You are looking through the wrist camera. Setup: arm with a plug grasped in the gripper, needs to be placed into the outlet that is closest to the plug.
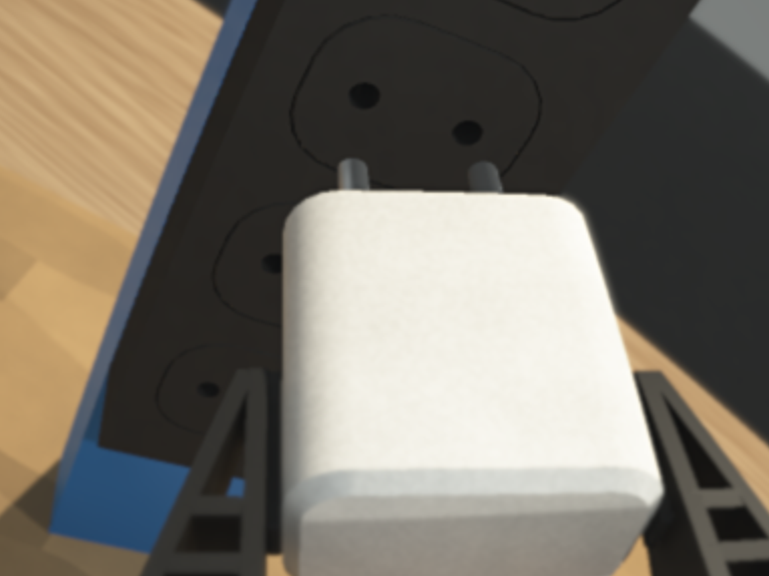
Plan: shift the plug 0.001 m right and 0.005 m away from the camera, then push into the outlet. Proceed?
No. Roll the plug 21° clockwise, as seen from its tail end. Then make that move, and push it straight in.

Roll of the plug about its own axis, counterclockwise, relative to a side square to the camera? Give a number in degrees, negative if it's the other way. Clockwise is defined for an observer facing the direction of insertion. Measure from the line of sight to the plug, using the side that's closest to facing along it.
-13

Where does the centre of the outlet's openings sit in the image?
(416, 114)

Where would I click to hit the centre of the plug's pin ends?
(417, 169)

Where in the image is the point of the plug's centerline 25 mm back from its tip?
(436, 291)

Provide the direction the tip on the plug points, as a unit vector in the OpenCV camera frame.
[0.01, -0.77, 0.63]

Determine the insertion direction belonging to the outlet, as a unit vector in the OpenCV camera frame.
[0.01, -0.78, 0.63]

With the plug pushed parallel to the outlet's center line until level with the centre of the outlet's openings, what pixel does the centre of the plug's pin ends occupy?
(404, 91)

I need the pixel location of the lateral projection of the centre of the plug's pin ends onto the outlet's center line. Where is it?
(431, 193)
